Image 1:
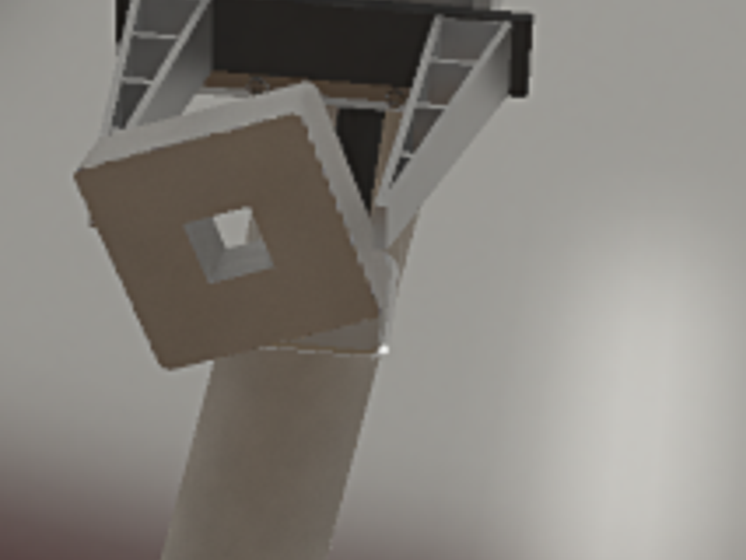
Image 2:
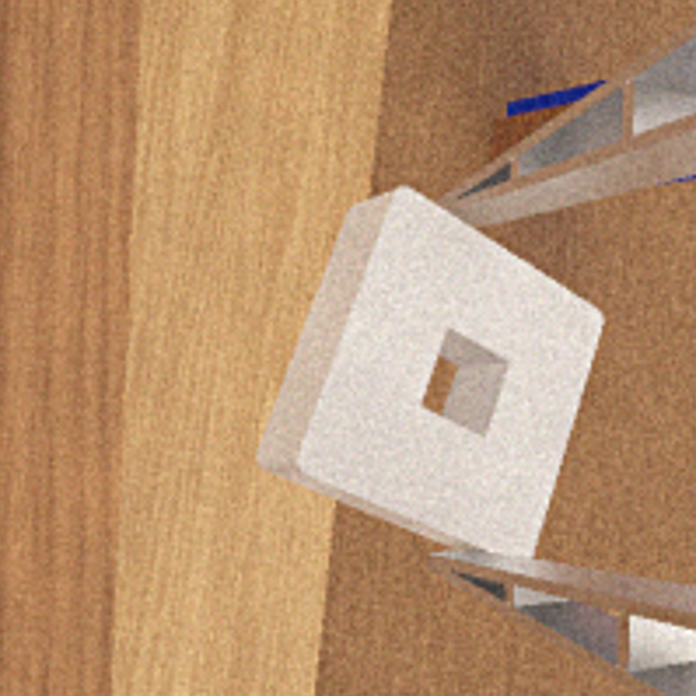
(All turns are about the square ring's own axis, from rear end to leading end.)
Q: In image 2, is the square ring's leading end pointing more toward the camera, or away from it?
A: away
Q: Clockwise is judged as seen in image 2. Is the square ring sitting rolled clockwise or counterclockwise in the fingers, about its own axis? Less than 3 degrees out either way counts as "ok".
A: clockwise
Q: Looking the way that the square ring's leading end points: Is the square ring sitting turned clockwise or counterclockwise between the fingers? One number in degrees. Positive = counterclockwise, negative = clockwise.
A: -21
